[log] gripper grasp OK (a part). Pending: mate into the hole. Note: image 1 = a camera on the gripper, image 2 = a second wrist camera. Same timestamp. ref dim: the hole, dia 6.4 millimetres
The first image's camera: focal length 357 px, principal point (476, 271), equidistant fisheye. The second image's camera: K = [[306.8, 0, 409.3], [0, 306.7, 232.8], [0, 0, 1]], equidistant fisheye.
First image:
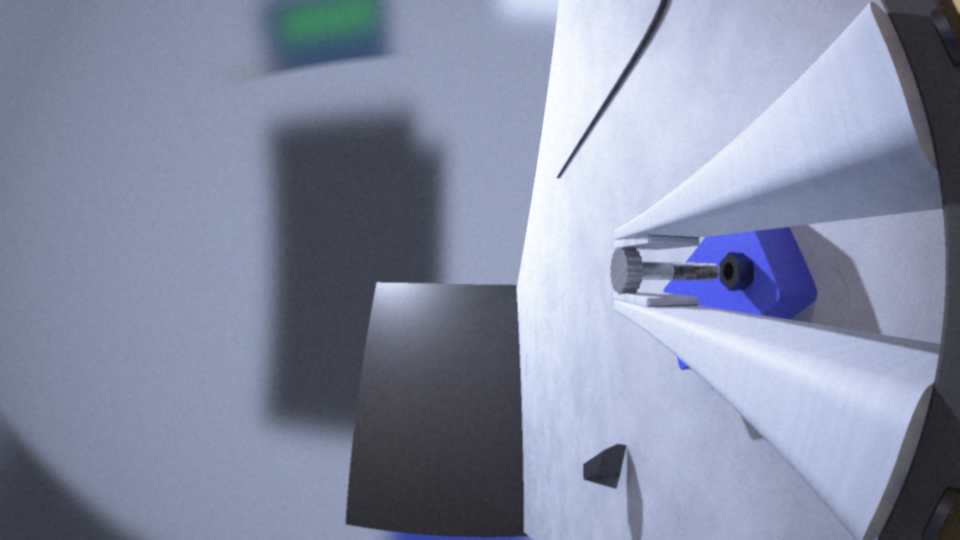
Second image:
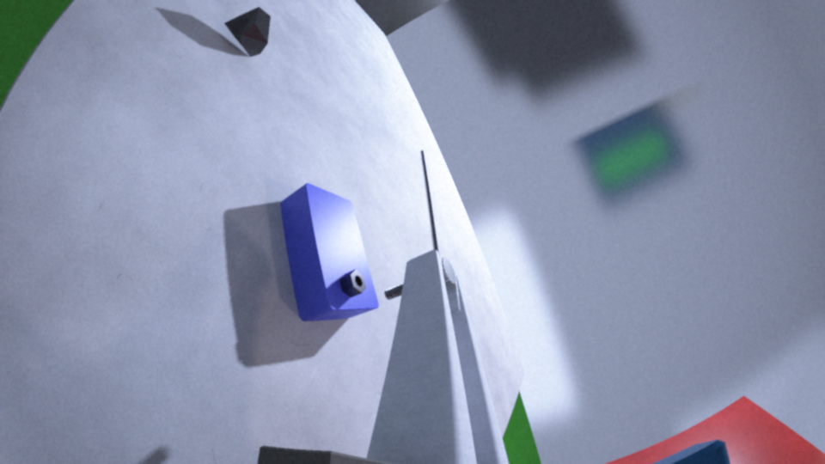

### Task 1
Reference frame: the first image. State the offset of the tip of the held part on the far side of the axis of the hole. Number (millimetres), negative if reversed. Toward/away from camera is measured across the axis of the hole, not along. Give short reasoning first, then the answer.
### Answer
The first image: tip at (714, 271), hole at (728, 271)
The second image: tip at (387, 295), hole at (358, 281)
Let g be the gap along the axis, d the offset away from the first image's camera, and s the offset downward in the first image
s ≈ 0.2 mm
In the first image it looks 4.1 mm out along the axis: 0.77 g + 0.64 d = 4.1
In the second image it looks 11.0 mm across the axis (down is positive): -0.67 d - 0.75 s = 11.0
Solving: g = 19.2 mm, d = -16.6 mm
So: -16.6
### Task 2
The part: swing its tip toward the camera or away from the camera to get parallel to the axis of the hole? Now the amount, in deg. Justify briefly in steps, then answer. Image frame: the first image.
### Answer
If it were straight, the part would be seen about 52° from end-on
It's seen about 52° from end-on
Its rear end leans 52 - 52 = 0°
So: 0°
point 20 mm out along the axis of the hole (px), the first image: (683, 270)
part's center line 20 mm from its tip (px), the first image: (657, 270)
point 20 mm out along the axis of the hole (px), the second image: (390, 267)
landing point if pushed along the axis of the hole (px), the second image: (354, 307)
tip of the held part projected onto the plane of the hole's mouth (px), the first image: (759, 272)
